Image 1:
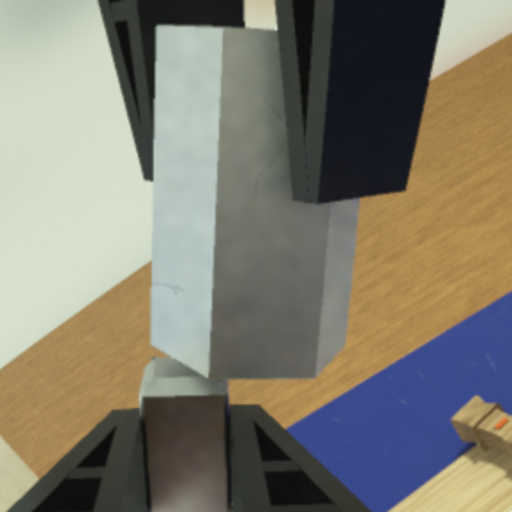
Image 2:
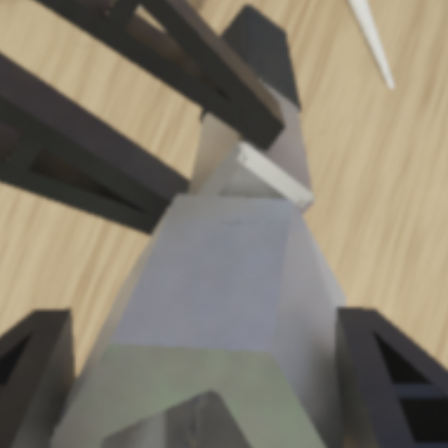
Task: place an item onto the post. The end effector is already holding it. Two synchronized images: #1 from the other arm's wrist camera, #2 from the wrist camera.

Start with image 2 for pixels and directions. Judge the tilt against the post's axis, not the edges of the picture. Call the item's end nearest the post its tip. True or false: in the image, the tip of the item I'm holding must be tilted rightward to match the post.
False

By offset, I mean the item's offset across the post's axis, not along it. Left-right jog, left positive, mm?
-1.6 mm

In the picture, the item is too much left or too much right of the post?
Too much left

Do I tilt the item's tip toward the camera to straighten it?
No.

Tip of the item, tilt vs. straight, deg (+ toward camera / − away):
2°

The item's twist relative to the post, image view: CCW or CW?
CW

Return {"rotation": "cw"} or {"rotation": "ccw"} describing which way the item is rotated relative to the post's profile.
{"rotation": "cw"}

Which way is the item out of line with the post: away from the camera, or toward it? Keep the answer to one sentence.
It is out of line away from the camera.

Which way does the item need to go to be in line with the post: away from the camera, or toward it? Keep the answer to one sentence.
It needs to go toward the camera.
